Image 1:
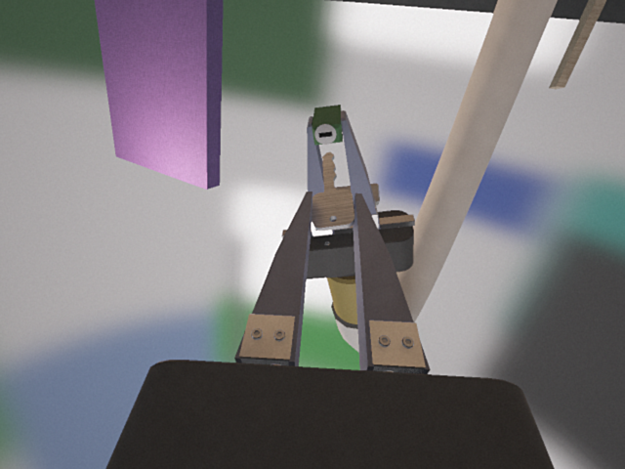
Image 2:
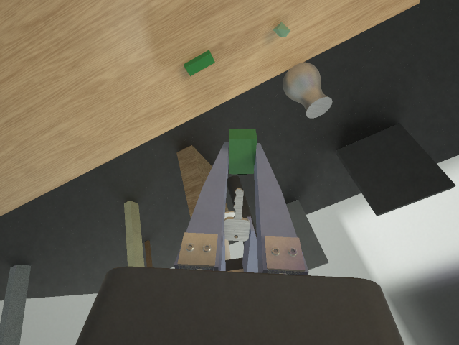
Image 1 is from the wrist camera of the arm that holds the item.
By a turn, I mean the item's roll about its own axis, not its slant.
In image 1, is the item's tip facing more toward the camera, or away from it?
Away
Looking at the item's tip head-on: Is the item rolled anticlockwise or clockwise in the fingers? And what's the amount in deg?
Clockwise, 12 deg
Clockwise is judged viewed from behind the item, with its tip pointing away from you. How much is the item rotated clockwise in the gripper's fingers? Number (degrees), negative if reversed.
-12
